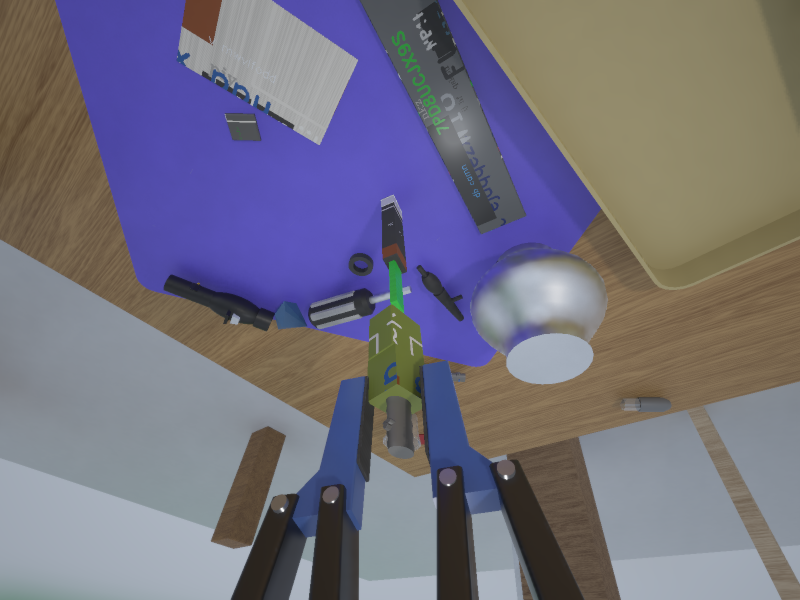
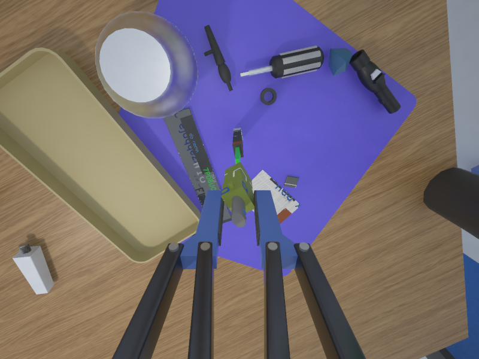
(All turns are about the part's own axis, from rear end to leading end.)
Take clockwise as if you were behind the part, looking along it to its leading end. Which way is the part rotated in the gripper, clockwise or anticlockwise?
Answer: Anticlockwise
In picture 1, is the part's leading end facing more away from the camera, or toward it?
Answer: Away
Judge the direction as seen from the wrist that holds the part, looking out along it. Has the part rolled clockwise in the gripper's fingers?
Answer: No
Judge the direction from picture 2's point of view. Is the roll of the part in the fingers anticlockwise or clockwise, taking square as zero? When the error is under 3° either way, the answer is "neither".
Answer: Anticlockwise
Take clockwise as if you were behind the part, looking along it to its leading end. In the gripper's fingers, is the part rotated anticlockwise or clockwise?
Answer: Anticlockwise
